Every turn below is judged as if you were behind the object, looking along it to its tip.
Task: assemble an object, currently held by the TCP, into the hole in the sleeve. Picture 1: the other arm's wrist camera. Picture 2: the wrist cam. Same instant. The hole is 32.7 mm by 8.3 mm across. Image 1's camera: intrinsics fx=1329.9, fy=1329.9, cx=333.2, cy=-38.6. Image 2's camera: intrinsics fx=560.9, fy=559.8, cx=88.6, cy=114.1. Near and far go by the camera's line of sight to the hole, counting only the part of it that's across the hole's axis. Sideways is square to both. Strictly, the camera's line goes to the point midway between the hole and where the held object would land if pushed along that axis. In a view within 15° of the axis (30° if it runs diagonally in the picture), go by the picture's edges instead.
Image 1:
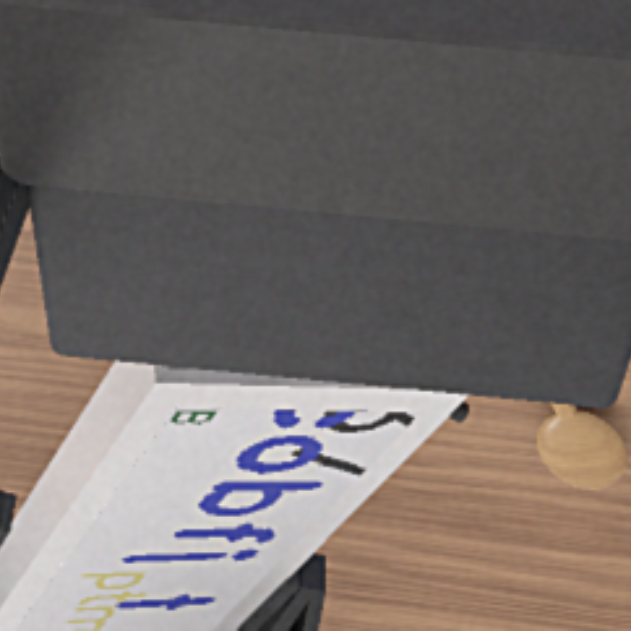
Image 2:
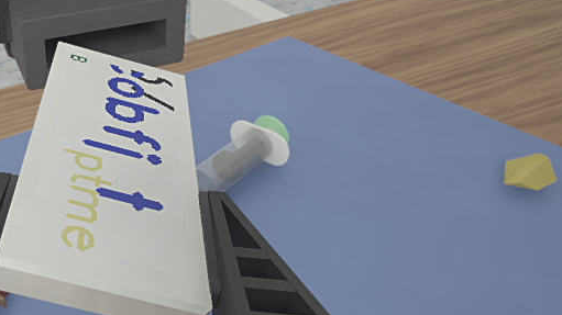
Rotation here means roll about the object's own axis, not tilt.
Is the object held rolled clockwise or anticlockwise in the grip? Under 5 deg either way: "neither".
clockwise
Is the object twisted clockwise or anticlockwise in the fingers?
clockwise
